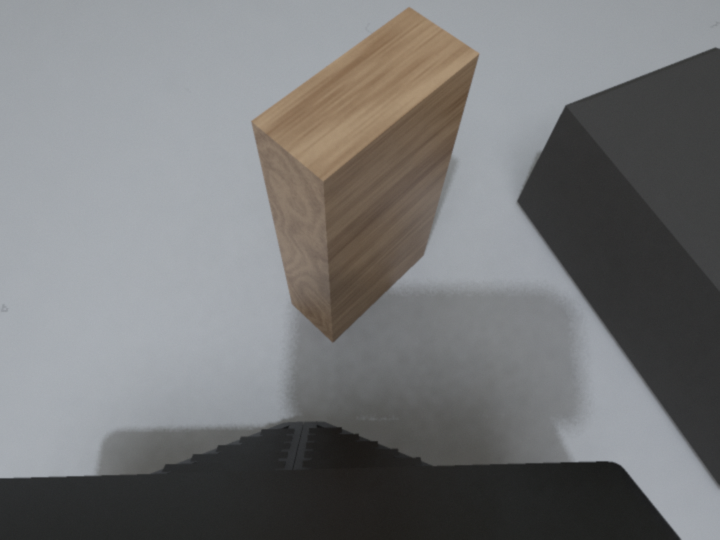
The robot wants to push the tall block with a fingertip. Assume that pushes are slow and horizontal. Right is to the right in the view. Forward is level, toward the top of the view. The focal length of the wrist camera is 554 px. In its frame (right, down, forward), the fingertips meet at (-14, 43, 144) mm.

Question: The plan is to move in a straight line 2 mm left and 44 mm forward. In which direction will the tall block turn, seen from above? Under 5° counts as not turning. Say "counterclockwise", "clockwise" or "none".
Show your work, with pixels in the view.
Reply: The push goes from (304, 435) to (303, 283).
In the view, it goes mostly up.
The center of mass is at (363, 208). Projected to the push's height, it's at (360, 258).
The push's line passes left of the center of mass.
Pushing up, left of the center of mass, turns it clockwise.
Answer: clockwise
